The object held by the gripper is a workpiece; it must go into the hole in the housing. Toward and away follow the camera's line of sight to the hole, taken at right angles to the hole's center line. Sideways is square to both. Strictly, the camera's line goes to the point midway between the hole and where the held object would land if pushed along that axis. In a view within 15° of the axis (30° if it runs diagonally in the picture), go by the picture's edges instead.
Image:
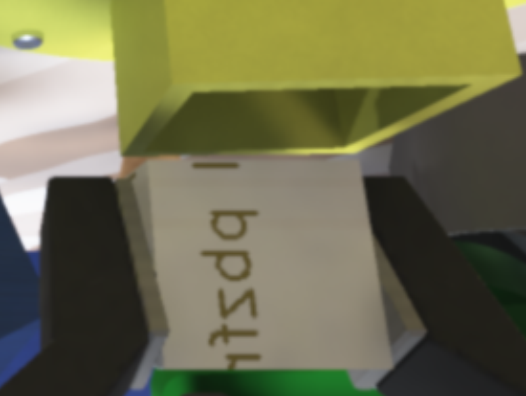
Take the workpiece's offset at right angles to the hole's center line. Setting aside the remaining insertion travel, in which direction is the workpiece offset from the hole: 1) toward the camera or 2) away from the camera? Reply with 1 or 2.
2
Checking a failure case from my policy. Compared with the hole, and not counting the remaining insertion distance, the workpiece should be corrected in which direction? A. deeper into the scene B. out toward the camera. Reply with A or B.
B
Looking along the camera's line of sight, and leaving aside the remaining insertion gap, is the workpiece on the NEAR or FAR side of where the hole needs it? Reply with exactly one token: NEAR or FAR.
FAR
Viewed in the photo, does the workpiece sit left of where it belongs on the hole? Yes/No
Yes
